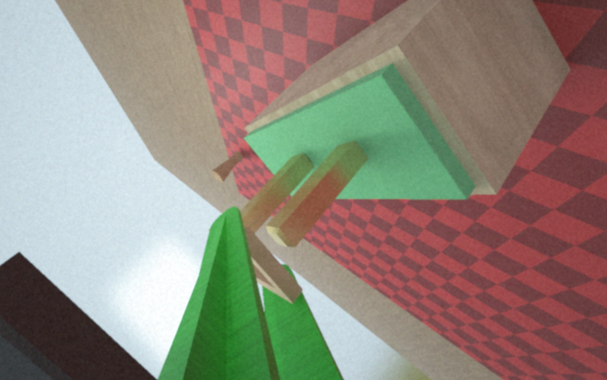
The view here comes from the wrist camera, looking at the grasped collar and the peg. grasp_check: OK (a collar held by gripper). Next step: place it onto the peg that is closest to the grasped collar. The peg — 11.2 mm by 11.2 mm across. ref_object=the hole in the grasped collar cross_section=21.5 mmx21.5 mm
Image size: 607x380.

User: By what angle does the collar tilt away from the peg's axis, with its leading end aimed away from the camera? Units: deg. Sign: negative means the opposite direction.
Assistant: 0
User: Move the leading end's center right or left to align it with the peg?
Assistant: right
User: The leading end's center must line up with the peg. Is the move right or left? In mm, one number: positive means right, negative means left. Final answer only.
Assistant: 3.2
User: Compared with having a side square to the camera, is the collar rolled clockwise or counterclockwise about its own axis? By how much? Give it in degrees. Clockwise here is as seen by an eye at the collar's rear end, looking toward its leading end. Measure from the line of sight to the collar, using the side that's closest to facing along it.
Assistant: 26° clockwise
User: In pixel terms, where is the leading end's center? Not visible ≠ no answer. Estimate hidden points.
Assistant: (256, 251)
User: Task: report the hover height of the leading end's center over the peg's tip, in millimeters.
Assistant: 10.5
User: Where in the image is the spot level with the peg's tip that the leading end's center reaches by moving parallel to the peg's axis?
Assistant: (272, 233)
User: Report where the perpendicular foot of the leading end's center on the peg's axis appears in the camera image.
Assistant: (261, 257)
